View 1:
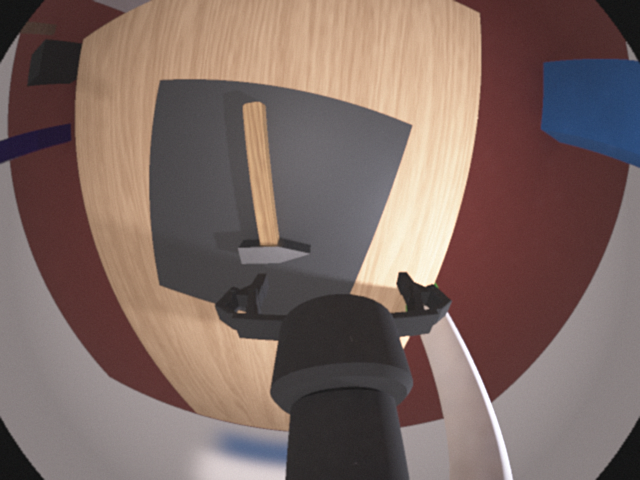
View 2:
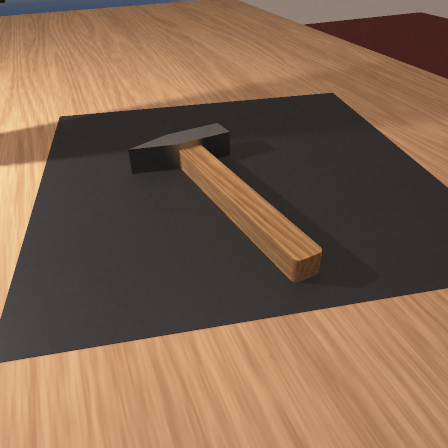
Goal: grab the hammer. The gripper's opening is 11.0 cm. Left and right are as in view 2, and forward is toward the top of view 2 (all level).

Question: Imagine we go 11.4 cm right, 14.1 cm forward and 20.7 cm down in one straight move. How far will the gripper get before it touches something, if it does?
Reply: About 21.4 cm
